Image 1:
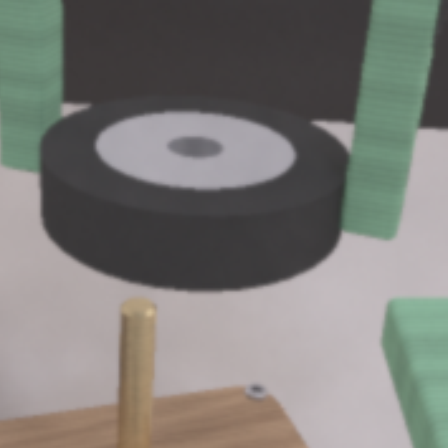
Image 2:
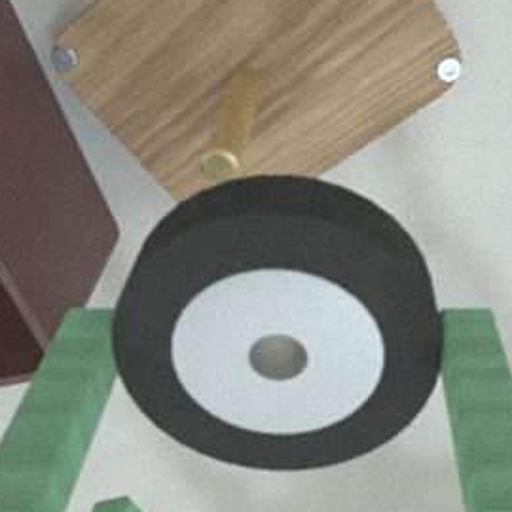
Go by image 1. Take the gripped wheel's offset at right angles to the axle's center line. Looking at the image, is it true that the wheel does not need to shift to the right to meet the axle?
Yes
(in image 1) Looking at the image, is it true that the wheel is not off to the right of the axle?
No
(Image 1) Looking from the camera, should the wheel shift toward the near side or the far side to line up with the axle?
Far side
